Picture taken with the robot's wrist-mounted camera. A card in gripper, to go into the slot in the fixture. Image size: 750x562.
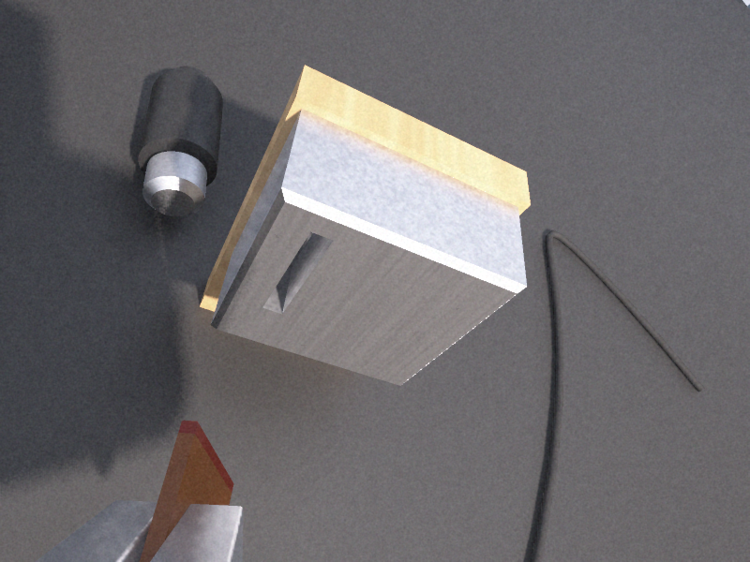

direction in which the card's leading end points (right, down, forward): [0.08, -0.79, 0.61]
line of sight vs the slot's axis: 53 degrees
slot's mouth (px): (295, 277)
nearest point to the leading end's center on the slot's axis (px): (256, 463)
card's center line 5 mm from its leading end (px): (202, 490)
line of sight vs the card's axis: 72 degrees
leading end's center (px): (211, 454)
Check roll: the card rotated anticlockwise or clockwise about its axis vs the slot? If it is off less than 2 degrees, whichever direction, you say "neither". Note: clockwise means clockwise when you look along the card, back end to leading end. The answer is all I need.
anticlockwise
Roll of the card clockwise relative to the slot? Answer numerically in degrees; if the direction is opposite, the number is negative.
-26
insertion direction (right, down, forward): [0.08, -0.79, 0.61]
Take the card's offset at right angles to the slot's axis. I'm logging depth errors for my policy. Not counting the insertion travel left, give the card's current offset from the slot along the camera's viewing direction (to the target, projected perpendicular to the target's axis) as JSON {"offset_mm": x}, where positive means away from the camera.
{"offset_mm": -1}
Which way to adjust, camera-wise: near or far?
Far.
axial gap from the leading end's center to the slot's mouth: 35 mm
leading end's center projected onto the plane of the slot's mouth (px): (259, 266)
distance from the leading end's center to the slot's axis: 7 mm
